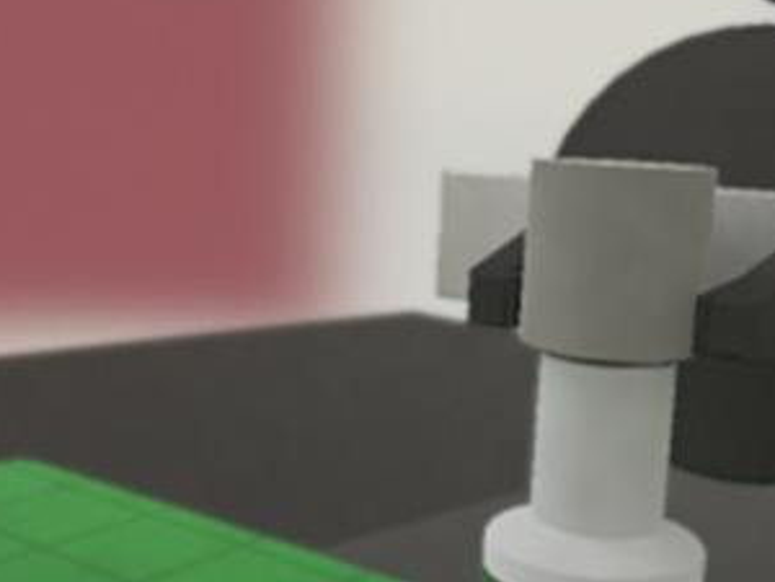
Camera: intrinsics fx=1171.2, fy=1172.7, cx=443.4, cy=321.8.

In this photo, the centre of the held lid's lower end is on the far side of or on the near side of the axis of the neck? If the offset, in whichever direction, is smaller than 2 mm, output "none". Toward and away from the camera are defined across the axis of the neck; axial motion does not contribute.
none

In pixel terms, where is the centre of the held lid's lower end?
[609, 345]

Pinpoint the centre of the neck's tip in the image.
[608, 353]

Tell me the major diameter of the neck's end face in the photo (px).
135 px

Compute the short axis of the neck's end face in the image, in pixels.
25 px

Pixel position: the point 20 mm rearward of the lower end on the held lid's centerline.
[623, 165]

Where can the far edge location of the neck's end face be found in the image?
[609, 341]

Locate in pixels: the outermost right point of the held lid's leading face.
[700, 352]

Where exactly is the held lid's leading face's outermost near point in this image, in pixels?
[607, 362]

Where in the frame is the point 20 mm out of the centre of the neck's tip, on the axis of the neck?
[622, 174]

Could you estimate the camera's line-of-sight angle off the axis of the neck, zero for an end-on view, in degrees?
79.4°

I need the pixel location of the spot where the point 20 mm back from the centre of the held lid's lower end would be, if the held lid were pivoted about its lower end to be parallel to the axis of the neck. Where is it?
[623, 165]

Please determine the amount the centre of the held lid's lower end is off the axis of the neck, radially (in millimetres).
0.1 mm
